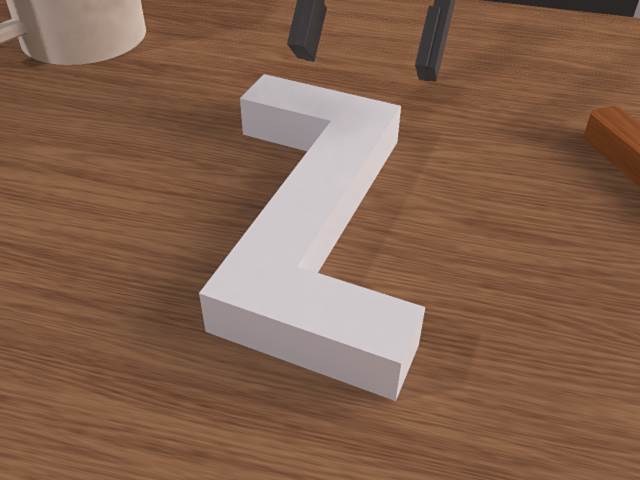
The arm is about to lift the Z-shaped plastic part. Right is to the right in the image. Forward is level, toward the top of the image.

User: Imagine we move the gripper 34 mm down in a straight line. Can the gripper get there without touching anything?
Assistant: No
